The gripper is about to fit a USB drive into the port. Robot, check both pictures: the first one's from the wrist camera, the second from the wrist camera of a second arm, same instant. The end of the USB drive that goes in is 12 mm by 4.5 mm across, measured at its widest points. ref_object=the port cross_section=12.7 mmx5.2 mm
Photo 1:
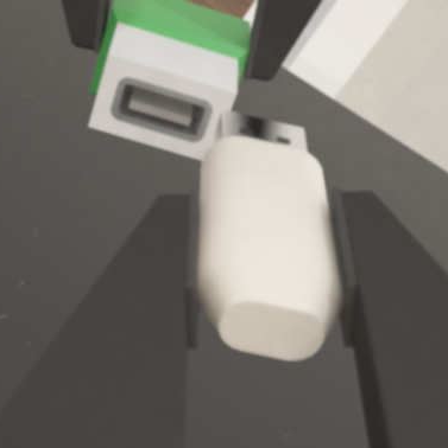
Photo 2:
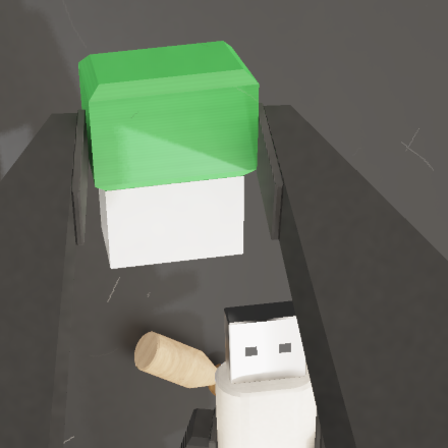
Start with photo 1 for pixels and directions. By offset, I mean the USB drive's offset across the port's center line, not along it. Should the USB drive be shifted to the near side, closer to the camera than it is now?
No

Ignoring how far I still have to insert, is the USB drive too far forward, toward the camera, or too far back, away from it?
It's too far forward.

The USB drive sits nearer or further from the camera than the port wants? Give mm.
Nearer, 3.0 mm.

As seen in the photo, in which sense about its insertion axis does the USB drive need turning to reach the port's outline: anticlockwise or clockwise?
clockwise

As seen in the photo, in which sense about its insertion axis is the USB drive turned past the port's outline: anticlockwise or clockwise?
anticlockwise

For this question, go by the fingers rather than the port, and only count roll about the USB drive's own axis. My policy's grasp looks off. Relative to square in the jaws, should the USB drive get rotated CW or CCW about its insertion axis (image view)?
CCW

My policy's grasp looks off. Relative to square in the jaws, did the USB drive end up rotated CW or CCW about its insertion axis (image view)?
CW

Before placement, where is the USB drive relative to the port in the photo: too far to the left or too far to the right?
It's too far to the right.

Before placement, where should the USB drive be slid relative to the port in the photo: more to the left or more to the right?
It should be slid more to the left.

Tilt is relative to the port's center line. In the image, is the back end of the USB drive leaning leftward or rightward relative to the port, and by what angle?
Rightward, 2°
